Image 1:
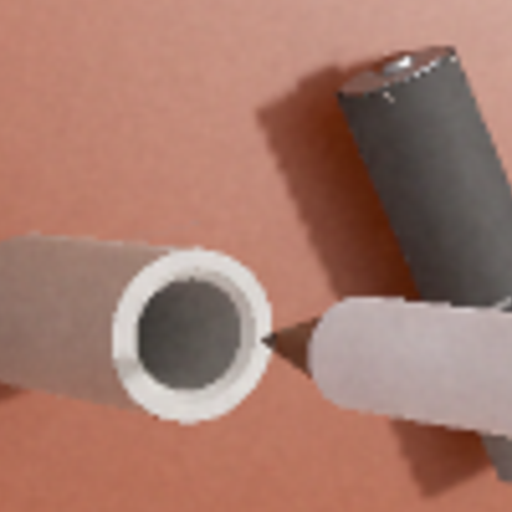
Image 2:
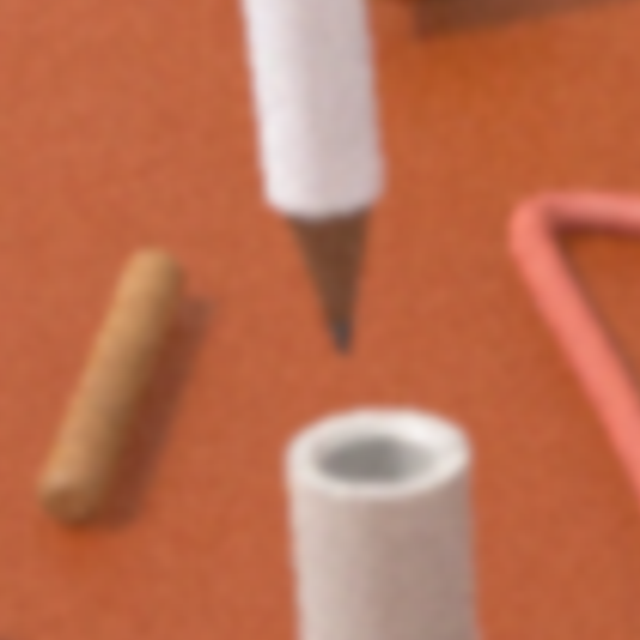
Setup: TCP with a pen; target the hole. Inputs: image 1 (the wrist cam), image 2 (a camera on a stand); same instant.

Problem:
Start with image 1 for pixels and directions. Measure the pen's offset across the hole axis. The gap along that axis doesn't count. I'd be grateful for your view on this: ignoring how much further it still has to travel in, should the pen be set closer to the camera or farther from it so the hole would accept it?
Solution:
closer
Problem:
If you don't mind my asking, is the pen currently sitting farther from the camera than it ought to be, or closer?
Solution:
farther
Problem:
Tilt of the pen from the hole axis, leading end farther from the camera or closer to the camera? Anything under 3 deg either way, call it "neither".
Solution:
neither
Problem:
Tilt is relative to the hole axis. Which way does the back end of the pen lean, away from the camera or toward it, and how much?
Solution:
Away from the camera, 2 degrees.
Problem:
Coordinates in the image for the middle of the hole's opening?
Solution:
x=193, y=335
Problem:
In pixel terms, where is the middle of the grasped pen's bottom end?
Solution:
x=266, y=339
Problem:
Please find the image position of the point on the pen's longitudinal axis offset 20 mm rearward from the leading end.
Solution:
x=384, y=356
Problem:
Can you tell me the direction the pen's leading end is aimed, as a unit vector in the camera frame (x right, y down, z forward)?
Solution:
[-0.67, -0.01, 0.75]
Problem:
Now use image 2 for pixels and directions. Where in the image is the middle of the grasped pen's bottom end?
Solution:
x=344, y=355
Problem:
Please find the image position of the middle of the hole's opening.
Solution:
x=378, y=453
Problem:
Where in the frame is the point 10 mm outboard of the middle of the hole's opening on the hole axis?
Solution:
x=372, y=354
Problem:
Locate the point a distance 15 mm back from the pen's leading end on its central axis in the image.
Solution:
x=327, y=200
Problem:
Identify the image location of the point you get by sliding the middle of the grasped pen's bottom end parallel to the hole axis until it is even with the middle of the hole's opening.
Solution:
x=350, y=451
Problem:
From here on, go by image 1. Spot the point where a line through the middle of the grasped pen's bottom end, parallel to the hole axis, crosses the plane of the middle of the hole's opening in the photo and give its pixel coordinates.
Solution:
x=219, y=332
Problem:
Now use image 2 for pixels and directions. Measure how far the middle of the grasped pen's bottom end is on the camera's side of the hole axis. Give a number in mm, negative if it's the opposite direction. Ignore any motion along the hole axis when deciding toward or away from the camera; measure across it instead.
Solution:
-1
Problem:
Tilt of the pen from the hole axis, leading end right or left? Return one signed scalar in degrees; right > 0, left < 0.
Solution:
+2
